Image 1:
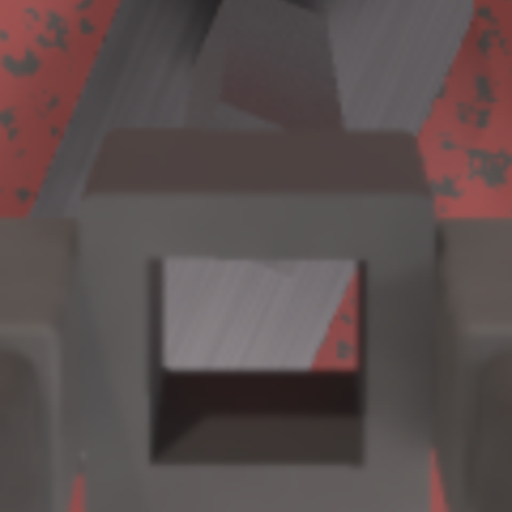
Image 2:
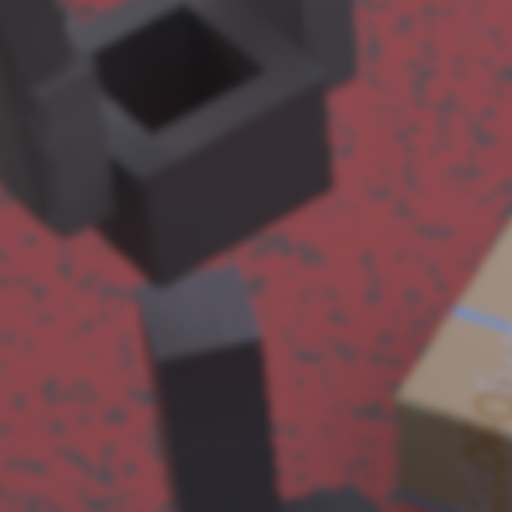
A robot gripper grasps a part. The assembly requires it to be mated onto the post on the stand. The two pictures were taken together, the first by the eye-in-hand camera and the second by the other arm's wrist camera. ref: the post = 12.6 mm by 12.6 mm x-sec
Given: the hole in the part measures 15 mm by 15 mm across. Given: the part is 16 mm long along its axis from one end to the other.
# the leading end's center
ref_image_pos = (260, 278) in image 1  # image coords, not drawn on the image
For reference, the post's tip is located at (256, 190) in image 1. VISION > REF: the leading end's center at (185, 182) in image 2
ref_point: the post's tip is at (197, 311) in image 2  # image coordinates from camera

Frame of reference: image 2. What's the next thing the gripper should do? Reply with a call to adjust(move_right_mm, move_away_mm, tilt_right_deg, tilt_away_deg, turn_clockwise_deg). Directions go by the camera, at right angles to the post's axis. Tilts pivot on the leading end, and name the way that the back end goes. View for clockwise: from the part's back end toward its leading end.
adjust(-0.6, 0.3, 1, 0, 23)
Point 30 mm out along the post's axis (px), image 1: (254, 321)
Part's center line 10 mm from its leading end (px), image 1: (258, 328)
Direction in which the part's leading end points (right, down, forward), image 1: [0.01, -0.17, 0.98]
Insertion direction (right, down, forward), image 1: [0.00, -0.18, 0.98]
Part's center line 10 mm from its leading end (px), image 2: (175, 112)
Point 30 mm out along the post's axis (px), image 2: (170, 112)
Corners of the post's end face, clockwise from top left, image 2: (133, 285), (238, 262), (263, 336), (156, 360)
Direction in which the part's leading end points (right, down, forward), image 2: [0.06, 0.60, 0.80]
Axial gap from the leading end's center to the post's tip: 20.1 mm
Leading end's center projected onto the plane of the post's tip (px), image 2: (202, 312)
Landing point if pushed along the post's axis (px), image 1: (260, 196)
